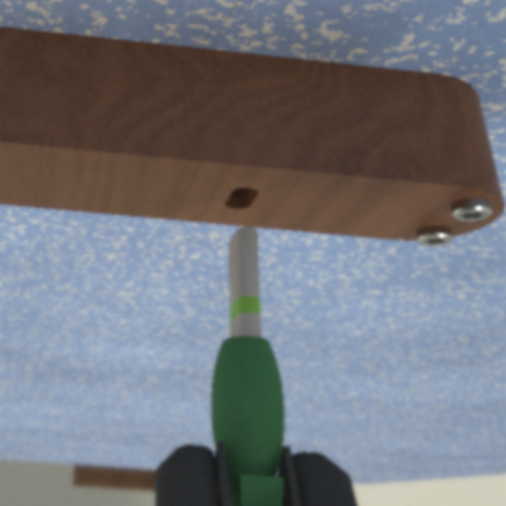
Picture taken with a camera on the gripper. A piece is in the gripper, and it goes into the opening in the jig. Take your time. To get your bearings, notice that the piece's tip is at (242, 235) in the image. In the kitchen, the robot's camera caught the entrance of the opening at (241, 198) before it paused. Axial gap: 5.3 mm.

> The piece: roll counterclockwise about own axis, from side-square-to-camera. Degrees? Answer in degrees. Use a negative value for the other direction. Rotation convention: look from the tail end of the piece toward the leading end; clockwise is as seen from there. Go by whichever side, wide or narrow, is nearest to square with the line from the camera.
-13
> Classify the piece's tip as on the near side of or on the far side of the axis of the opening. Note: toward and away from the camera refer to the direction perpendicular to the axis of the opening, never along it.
near side
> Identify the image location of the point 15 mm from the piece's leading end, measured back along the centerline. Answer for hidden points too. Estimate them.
(246, 380)
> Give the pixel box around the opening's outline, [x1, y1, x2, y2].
[224, 187, 258, 209]
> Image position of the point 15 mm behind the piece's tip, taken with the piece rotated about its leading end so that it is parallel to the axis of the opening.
(246, 380)
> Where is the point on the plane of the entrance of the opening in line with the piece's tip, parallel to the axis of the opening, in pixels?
(241, 191)
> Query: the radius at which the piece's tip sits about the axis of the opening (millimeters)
2.5 mm
